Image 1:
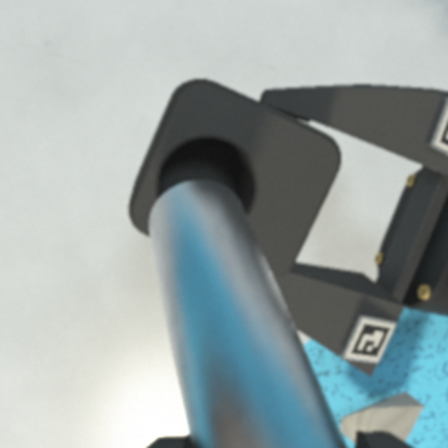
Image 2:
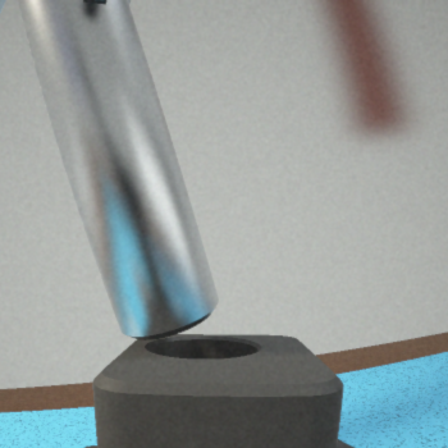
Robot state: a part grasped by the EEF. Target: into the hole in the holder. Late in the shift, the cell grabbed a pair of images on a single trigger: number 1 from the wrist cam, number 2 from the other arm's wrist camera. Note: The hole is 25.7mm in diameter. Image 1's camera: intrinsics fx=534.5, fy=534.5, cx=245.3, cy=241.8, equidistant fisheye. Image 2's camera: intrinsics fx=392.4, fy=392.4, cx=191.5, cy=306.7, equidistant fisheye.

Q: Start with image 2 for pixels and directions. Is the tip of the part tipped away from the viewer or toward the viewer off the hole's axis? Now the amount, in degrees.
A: 13° away

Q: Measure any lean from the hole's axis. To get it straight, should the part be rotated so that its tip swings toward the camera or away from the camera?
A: Toward the camera

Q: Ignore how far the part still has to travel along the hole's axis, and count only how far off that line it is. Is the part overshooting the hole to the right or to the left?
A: left

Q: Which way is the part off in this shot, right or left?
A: It's off to the left.

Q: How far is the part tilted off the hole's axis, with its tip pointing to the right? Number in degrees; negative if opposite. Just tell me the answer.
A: 17

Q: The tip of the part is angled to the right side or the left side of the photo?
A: It is angled to the right side.
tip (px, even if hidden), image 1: (195, 217)
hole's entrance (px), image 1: (207, 186)
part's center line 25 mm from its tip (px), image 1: (215, 282)
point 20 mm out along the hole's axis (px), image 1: (214, 203)
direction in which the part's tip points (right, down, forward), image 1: [-0.24, -0.59, 0.77]
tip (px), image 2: (171, 319)
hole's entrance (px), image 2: (203, 345)
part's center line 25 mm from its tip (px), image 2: (137, 216)
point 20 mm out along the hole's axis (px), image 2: (203, 259)
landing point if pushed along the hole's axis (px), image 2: (171, 344)
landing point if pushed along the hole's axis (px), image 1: (194, 212)
